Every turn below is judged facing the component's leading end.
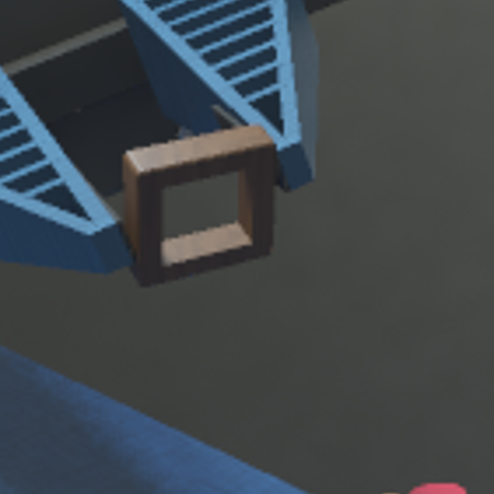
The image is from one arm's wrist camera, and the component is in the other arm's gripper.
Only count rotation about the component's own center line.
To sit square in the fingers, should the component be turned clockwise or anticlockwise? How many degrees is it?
14° anticlockwise

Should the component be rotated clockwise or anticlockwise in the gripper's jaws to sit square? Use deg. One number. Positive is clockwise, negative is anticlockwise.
-14
